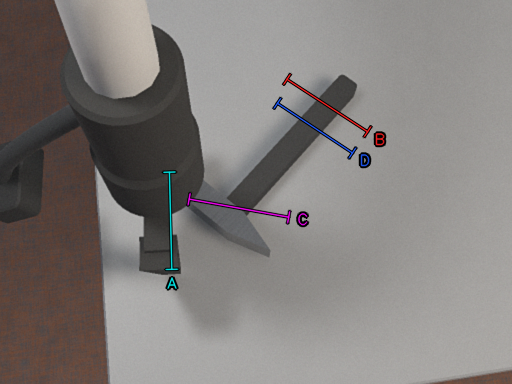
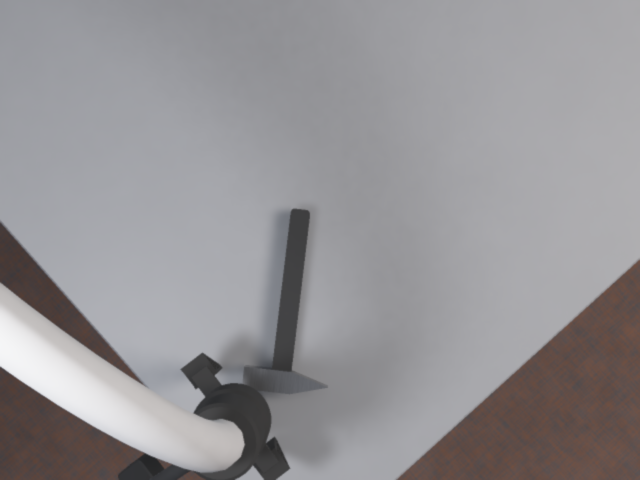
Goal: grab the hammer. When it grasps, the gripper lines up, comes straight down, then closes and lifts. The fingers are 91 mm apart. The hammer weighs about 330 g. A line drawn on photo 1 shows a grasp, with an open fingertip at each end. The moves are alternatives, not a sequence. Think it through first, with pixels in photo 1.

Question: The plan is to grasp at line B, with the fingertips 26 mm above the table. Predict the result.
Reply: Open fingertips: (286, 79) and (367, 131)
Way in: clear.
Between the pads: nothing. They close 9 mm short of it.
Answer: The fingers miss it, and close on air.

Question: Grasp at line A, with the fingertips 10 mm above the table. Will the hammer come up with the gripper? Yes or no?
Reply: Open fingertips: (169, 172) and (171, 269)
Way in: clear.
Between the pads: nothing. They close 4 mm to the side of it.
Answer: No
